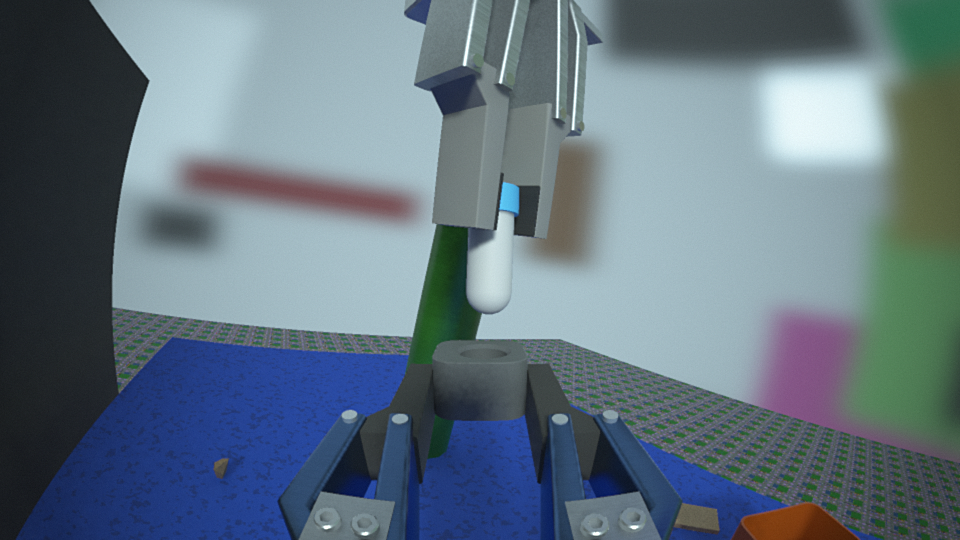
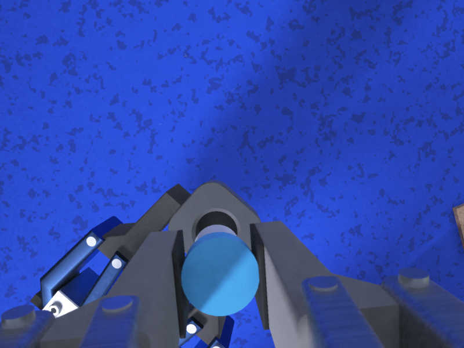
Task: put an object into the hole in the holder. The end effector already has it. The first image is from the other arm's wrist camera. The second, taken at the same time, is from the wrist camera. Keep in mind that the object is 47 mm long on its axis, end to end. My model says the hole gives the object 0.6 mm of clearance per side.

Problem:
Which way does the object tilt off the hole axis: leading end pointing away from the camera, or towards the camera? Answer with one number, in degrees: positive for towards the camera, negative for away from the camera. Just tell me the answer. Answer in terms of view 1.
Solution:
4
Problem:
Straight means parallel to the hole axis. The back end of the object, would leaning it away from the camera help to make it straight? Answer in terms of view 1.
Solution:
No
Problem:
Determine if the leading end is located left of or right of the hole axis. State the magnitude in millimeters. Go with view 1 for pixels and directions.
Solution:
Right, 1.7 mm
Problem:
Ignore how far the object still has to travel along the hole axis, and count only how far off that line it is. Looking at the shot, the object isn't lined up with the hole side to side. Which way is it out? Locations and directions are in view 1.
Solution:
Right
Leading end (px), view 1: (488, 314)
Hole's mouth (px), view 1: (483, 350)
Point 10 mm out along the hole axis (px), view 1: (483, 324)
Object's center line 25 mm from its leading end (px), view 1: (490, 246)
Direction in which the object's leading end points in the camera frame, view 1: [-0.04, 1.00, -0.02]
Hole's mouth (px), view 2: (216, 232)
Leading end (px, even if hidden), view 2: (216, 243)
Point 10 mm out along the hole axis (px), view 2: (214, 237)
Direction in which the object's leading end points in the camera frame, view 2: [-0.07, 0.01, 1.00]
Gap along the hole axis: 14.2 mm
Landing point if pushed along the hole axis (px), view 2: (218, 236)
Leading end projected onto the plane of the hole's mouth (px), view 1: (488, 351)
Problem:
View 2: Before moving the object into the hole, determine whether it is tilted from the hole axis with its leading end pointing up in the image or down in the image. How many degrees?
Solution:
Down, 2 deg
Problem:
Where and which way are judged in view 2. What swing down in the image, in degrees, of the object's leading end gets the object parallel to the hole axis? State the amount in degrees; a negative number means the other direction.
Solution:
-2
